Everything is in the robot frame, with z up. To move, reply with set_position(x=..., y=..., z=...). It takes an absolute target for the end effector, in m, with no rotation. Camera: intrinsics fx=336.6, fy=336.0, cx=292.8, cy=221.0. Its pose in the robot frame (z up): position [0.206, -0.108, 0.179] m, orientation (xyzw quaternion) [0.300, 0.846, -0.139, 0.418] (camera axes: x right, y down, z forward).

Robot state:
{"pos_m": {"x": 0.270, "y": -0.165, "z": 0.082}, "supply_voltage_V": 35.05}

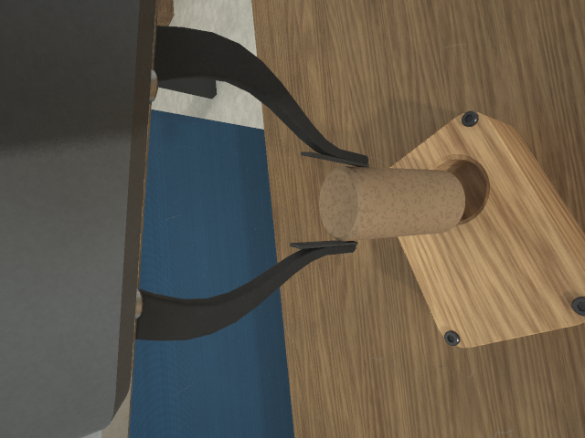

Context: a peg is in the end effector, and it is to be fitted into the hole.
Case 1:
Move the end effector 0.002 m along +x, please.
set_position(x=0.272, y=-0.165, z=0.082)
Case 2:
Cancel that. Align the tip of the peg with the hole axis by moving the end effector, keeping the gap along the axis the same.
set_position(x=0.265, y=-0.168, z=0.082)
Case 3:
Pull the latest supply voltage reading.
35.05 V
